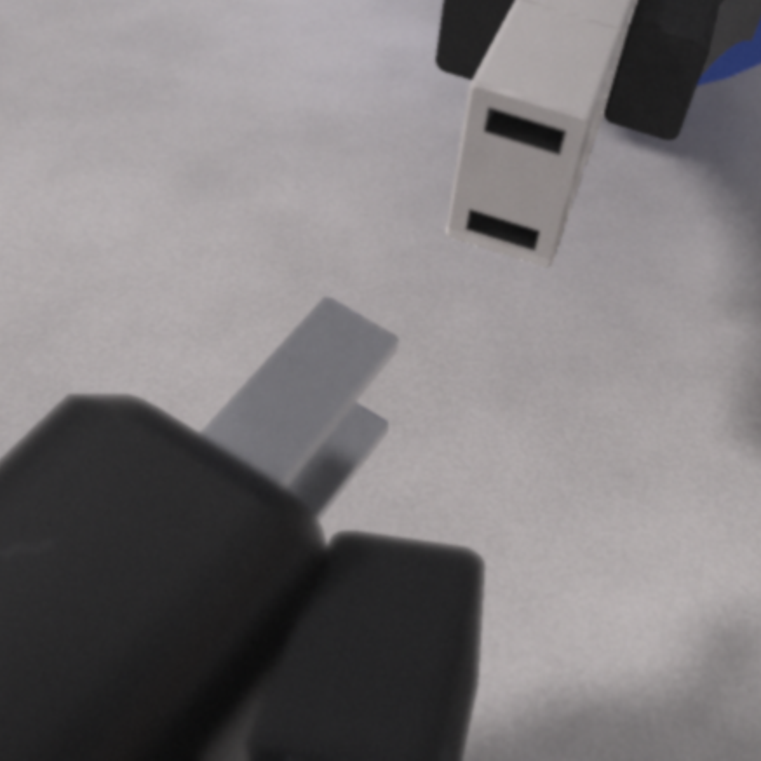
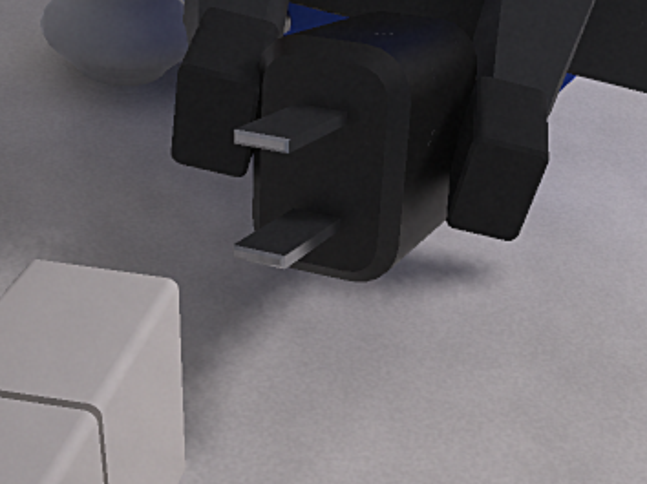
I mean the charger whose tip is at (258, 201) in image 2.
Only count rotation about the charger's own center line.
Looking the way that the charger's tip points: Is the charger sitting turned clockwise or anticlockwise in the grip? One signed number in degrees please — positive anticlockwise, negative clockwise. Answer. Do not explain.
-10
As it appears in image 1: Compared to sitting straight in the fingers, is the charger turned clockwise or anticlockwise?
clockwise
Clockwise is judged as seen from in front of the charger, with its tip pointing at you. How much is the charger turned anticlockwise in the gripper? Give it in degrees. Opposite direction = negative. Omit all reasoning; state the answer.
10
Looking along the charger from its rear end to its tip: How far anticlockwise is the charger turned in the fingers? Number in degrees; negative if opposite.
-10
